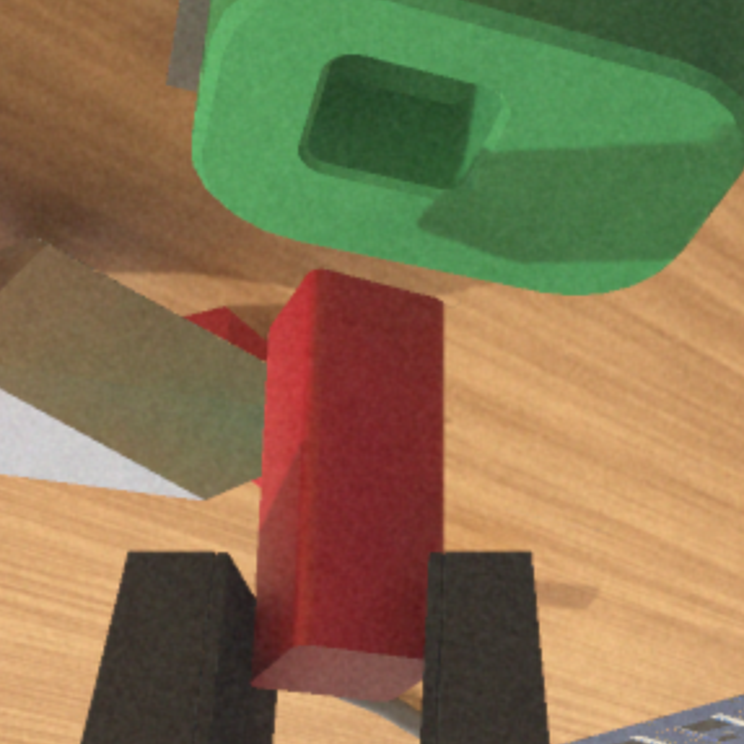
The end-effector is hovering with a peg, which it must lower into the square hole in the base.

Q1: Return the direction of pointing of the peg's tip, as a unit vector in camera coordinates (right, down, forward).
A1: [-0.03, -0.93, 0.37]

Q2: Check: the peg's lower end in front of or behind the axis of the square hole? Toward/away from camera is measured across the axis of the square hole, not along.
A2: Behind

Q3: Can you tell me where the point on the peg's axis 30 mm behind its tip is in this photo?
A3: [346, 666]

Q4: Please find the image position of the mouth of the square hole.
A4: [402, 132]

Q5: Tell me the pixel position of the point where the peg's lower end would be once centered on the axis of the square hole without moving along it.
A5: [395, 237]

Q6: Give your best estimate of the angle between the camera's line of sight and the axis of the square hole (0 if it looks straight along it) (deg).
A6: 51°

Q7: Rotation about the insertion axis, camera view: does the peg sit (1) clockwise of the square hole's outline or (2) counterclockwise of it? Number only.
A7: 1

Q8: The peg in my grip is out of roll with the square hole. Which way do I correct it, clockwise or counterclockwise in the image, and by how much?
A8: Counterclockwise, by 9°.

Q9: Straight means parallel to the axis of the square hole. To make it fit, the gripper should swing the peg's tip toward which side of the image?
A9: Right

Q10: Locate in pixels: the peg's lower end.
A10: [355, 317]

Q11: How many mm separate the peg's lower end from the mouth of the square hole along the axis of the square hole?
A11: 9.9 mm

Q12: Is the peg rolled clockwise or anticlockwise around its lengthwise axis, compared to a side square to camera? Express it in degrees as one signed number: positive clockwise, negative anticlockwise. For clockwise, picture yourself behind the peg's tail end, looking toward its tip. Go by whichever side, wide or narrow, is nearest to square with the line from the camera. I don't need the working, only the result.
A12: +21

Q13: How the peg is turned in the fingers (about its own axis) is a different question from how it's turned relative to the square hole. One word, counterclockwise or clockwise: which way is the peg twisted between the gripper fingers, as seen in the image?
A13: clockwise

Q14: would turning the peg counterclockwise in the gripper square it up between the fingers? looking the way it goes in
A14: yes

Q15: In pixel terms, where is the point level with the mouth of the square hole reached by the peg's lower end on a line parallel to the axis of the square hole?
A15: [363, 218]

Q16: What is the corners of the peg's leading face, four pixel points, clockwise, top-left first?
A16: [312, 265], [449, 301], [393, 364], [265, 334]

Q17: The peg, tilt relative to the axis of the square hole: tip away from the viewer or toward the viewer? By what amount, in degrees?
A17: Toward, 1°

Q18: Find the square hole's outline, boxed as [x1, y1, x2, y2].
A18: [301, 54, 509, 200]

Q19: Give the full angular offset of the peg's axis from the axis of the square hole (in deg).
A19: 3°
